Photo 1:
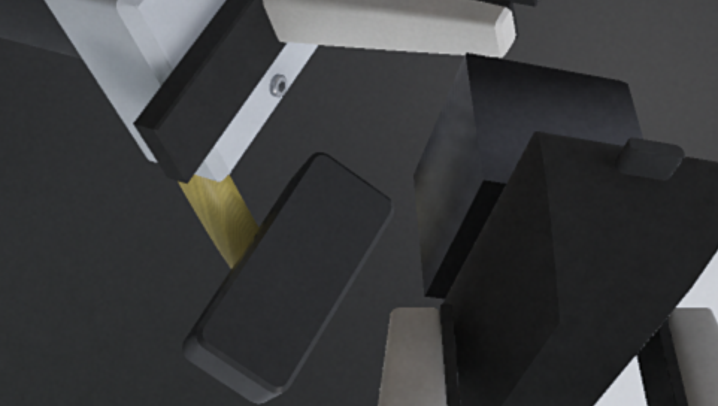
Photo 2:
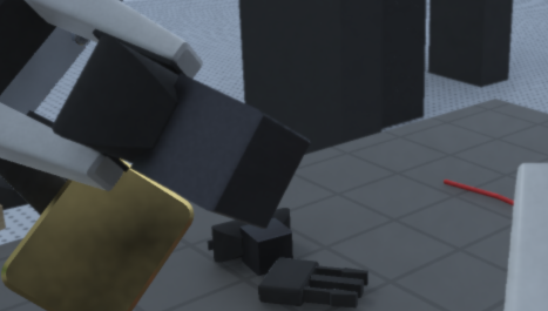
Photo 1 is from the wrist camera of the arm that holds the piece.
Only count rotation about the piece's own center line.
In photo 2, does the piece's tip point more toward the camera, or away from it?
Toward

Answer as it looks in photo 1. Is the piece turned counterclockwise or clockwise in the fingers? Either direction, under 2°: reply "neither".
Clockwise

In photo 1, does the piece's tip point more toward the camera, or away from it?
Away

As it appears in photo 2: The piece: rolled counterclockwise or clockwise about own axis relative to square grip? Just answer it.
Counterclockwise

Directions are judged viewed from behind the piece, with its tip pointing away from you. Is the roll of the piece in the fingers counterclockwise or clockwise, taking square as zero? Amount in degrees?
Clockwise, 14°
